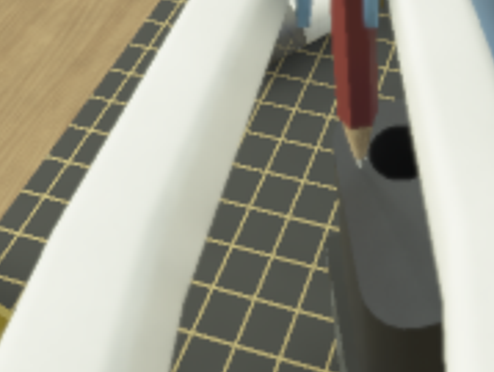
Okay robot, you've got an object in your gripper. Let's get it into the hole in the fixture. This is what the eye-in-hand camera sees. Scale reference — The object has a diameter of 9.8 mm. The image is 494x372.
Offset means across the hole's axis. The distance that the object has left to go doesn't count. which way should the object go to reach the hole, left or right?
right
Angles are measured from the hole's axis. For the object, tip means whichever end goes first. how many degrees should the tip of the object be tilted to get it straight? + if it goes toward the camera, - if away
+2°
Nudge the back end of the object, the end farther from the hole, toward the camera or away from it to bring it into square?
Away from it
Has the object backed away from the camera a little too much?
No
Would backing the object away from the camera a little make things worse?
No
